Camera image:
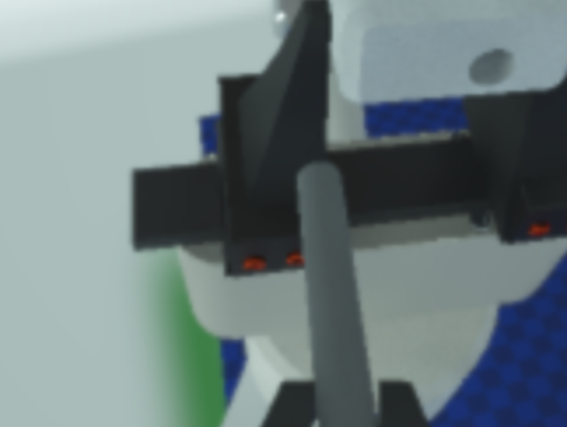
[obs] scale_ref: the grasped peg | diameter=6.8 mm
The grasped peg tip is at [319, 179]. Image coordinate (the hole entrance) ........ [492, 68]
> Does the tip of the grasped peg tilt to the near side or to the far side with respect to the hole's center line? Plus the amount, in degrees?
far side, 13°
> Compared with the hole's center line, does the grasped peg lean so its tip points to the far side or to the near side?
far side
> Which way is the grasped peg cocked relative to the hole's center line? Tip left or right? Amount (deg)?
0°
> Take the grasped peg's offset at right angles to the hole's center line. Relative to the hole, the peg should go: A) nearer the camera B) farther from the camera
A
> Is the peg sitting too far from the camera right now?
Yes
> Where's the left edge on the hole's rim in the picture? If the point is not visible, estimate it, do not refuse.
[468, 75]
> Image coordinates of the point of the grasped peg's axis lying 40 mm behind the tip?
[344, 397]
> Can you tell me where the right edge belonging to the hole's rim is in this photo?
[516, 61]
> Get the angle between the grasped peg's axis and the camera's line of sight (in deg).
39°
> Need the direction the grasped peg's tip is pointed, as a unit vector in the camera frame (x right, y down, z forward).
[-0.13, -0.51, 0.85]
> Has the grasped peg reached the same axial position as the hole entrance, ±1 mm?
yes
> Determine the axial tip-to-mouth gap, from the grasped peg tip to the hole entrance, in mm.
0.8 mm
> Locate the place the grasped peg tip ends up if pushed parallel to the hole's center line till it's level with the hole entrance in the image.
[318, 175]
